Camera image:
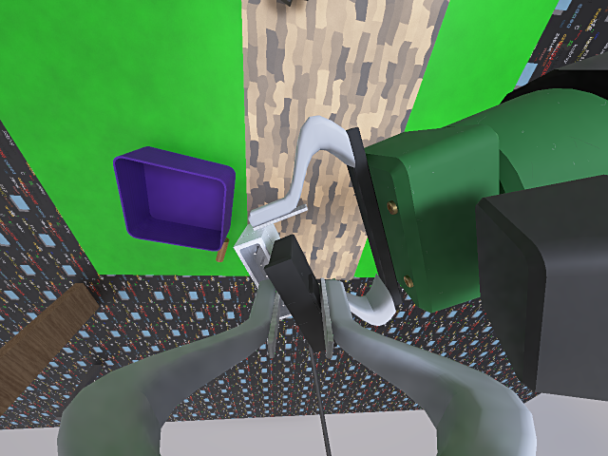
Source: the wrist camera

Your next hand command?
Twist the gripped wire connector 2° clockwise, as seen from its tail end. Shift the gripped wire connector 14.0 mm to the left and 7.4 mm away from the viewer. Then slide it straight in.
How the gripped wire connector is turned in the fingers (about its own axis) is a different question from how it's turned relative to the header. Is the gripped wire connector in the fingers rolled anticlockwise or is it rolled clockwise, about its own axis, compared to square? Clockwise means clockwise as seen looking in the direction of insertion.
anticlockwise
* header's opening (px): (269, 283)
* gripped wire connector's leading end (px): (303, 275)
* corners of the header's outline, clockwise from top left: (238, 249), (259, 242), (296, 312), (278, 317)
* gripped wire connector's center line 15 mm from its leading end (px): (304, 301)
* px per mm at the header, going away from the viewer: 1.8
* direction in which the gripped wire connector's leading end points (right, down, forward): [-0.01, -0.40, 0.92]
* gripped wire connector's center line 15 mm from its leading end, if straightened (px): (303, 301)
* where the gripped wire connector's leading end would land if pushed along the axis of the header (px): (303, 273)
